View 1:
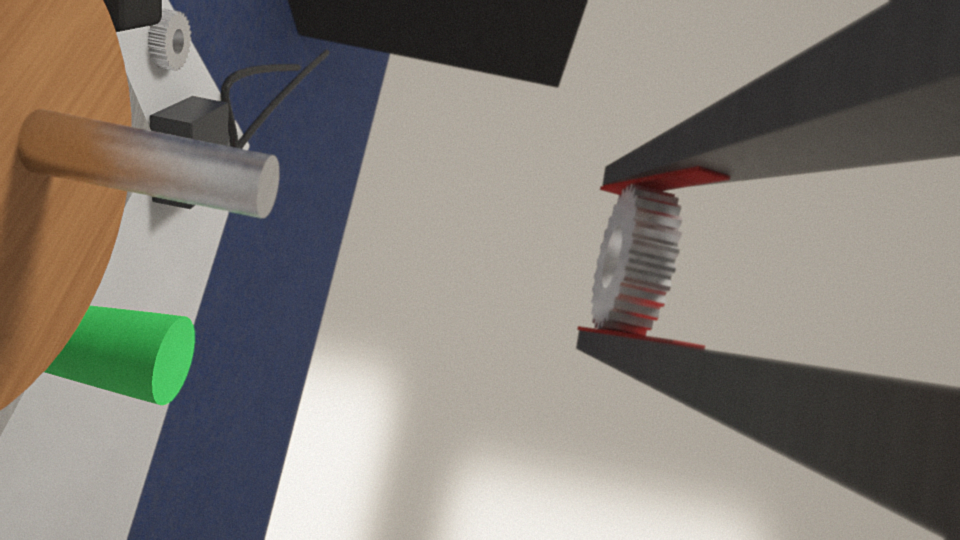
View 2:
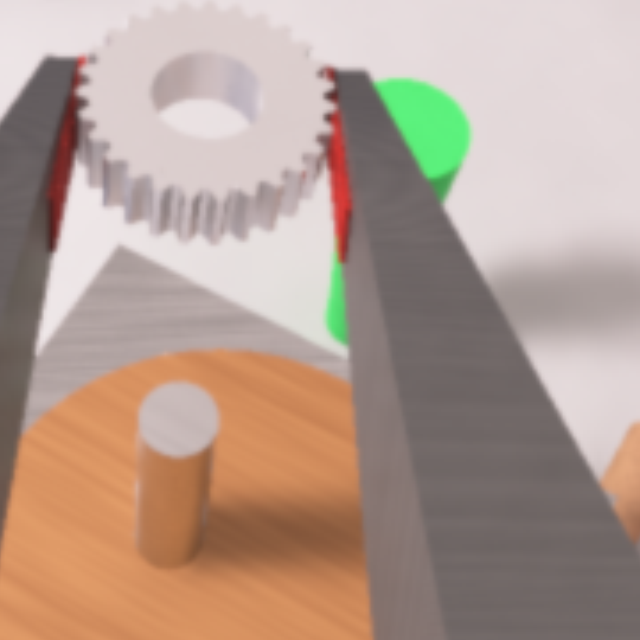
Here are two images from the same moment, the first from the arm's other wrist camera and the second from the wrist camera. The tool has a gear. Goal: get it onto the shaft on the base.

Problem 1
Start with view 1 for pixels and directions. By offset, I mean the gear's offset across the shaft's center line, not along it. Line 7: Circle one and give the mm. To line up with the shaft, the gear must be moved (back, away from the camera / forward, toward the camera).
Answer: Forward, toward the camera, 1.0 mm
